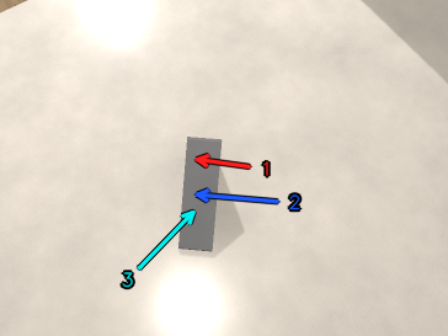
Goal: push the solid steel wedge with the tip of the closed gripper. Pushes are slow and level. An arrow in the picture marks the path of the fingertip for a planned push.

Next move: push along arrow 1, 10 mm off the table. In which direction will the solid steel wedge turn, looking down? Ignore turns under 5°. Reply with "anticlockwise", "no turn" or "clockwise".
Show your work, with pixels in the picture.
The push goes from (249, 166) to (197, 159).
In the picture, it goes mostly left.
The center of mass is at (200, 184).
The push's line passes above the center of mass.
Pushing left, above the center of mass, turns it counterclockwise.
Answer: anticlockwise
